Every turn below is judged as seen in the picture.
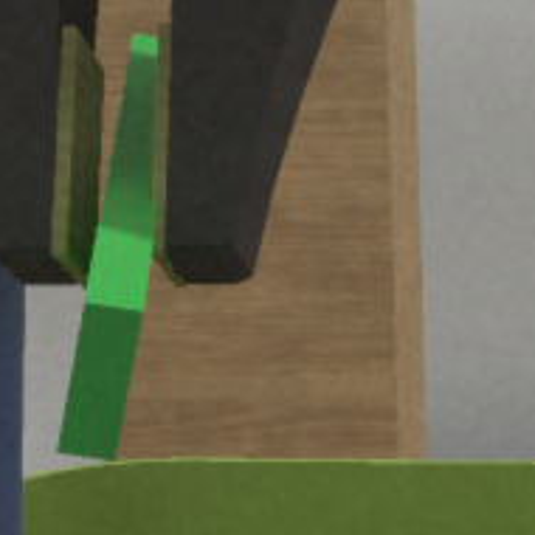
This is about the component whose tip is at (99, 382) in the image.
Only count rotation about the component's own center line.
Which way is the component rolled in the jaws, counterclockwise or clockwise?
clockwise
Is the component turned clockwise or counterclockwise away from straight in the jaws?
clockwise
